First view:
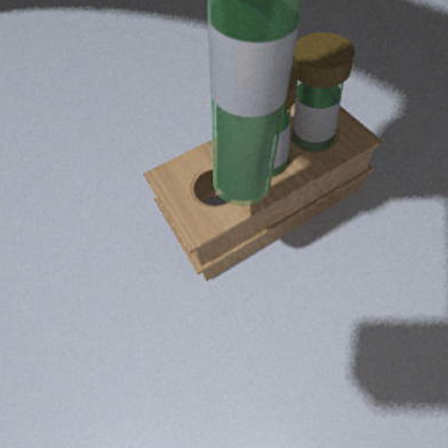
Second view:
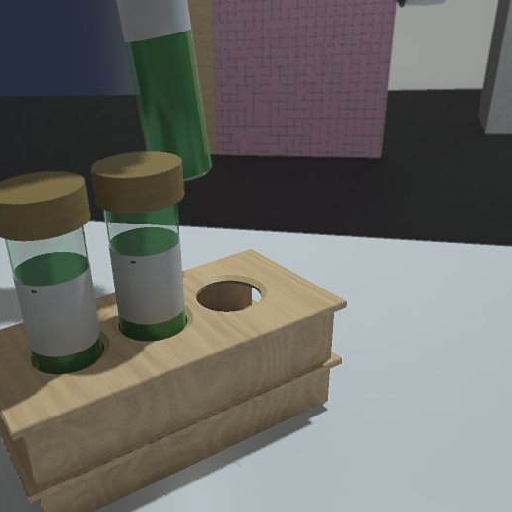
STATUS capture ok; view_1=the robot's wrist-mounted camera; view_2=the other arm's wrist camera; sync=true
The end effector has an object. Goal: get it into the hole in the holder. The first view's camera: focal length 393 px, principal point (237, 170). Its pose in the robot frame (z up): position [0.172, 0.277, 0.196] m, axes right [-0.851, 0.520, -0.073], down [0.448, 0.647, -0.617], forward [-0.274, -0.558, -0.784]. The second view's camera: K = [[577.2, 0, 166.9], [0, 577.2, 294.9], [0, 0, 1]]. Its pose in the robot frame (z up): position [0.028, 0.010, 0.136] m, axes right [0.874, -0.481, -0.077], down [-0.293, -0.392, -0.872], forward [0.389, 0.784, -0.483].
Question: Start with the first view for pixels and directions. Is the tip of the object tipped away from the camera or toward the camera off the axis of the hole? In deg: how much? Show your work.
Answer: Tip at (242, 182)
50 mm back along its center line: (248, 84)
If it were straight, that would be at (231, 82)
The difference has a component of 4.2 px toward the camera
At about 2.22 px/mm, that's 4.2 / 2.22 = 1.9 mm
Its top leans asin(1.9 / 50) = 2° that way, so its tip points away from the camera
Answer: 2° away
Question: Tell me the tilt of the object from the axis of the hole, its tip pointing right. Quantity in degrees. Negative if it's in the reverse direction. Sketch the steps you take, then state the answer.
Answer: Tip at (242, 182)
50 mm back along its center line: (248, 84)
If it were straight, that would be at (231, 82)
The difference has a component of 17.0 px right
At about 3.41 px/mm, that's 17.0 / 3.41 = 5.0 mm
Its top leans asin(5.0 / 50) = 6° that way, so its tip points left
Answer: -6
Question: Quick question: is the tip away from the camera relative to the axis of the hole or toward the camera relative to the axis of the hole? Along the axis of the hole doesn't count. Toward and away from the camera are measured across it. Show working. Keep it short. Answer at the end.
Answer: The first view: tip at (242, 182), hole at (216, 184)
The second view: tip at (181, 173), hole at (228, 292)
Let g be the gap along the axis, d the offset away from the first view's camera, and s the offset to the right in the first view
s ≈ 11.3 mm
In the first view it looks -1.2 mm out along the axis: 0.6 g + 0.8 d - 0.04 s = -1.2
In the second view it looks 44.8 mm out along the axis: 0.87 g - 0.48 d - 0.08 s = 44.8
Solving: g = 36.8 mm, d = -28.5 mm
Answer: toward
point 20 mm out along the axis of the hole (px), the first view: (211, 159)
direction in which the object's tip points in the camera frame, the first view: [-0.03, 0.60, 0.80]
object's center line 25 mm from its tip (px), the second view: (170, 105)
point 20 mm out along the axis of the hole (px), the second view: (226, 241)
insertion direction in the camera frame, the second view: [0.08, 0.87, 0.48]
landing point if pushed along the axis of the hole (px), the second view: (187, 262)
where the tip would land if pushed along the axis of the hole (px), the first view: (247, 229)
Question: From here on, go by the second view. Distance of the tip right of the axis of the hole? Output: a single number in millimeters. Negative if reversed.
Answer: -14.9
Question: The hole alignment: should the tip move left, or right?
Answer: right
